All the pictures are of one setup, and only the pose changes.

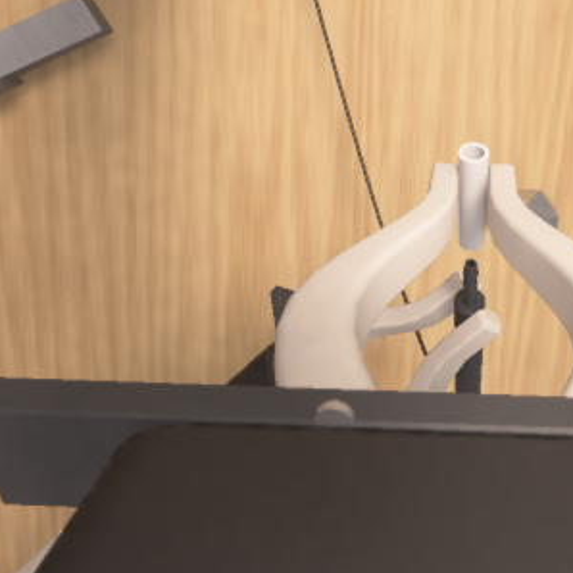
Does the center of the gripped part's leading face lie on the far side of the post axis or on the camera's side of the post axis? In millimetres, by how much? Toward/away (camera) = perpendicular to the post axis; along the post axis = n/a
0 mm
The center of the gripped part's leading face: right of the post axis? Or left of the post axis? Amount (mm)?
0 mm
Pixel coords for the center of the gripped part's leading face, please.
(471, 241)
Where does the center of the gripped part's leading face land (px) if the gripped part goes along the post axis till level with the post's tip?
(470, 263)
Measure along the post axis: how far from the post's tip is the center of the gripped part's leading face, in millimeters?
11 mm

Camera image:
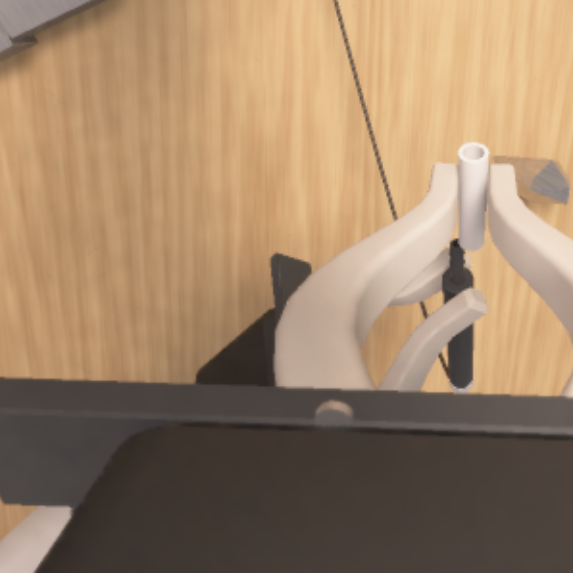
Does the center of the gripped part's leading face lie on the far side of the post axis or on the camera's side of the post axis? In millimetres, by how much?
Camera's side, 3 mm
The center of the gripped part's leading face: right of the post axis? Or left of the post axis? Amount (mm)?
Right, 5 mm
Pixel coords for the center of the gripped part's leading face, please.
(471, 241)
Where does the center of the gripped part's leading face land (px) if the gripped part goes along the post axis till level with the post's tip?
(471, 250)
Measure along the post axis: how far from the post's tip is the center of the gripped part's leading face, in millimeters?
5 mm

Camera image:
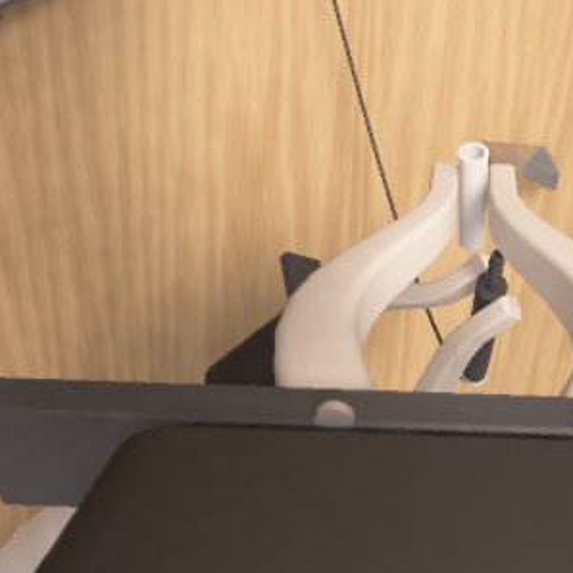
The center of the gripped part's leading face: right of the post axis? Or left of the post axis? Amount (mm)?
Left, 9 mm
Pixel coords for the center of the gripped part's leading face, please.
(471, 241)
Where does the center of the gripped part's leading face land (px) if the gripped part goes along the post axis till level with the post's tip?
(470, 252)
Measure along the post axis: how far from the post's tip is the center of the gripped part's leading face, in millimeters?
7 mm

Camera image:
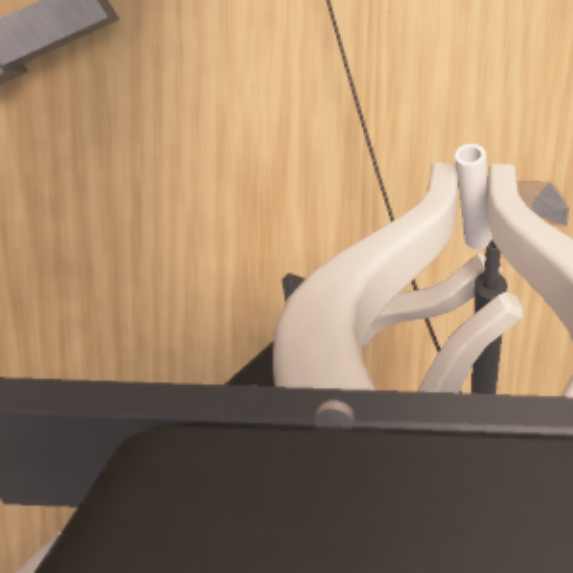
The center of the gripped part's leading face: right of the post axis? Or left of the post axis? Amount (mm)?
Left, 5 mm
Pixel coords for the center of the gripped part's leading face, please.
(477, 239)
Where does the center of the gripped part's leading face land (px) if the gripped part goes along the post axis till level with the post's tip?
(477, 244)
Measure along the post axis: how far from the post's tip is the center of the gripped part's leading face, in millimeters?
3 mm

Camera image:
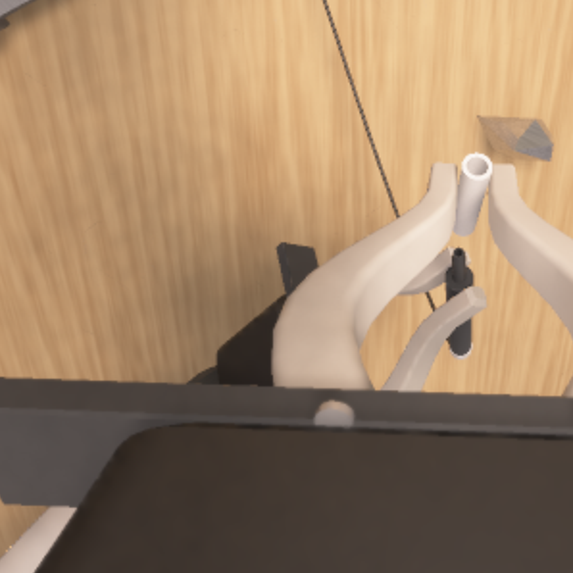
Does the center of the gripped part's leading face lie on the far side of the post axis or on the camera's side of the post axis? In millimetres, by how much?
0 mm
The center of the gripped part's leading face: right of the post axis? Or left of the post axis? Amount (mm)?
Right, 1 mm
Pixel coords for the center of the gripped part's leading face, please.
(462, 224)
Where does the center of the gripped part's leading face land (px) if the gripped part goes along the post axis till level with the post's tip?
(462, 253)
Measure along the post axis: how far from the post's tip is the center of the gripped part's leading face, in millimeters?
21 mm

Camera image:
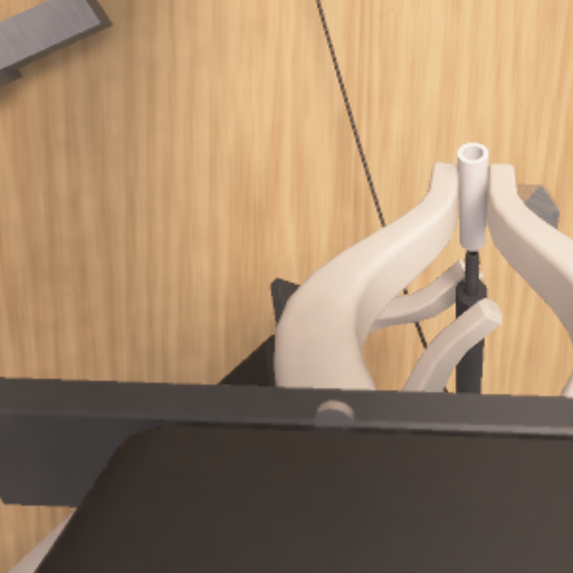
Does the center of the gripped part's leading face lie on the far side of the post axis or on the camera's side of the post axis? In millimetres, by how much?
Camera's side, 1 mm
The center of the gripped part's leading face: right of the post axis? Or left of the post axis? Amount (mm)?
0 mm
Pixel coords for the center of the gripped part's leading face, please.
(472, 241)
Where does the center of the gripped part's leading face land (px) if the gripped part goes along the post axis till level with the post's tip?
(472, 256)
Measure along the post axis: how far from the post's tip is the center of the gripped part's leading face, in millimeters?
7 mm
